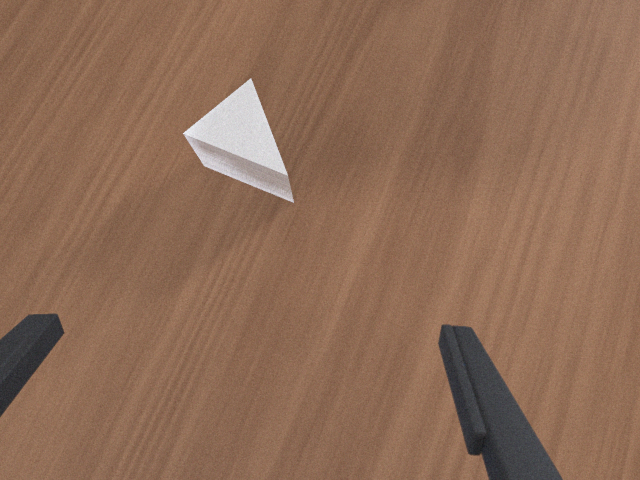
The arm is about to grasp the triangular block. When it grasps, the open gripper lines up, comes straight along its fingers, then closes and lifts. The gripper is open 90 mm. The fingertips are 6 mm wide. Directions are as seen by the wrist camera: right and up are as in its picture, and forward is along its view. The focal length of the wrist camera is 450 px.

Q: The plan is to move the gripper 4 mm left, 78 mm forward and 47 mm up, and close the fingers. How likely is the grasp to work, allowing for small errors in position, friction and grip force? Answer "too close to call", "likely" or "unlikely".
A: likely

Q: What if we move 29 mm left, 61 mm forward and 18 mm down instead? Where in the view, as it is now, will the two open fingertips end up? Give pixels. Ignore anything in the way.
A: [78, 341] and [317, 348]

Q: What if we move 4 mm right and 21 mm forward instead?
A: [119, 308] and [434, 317]

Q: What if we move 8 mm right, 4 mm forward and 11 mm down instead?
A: [101, 363] and [466, 374]
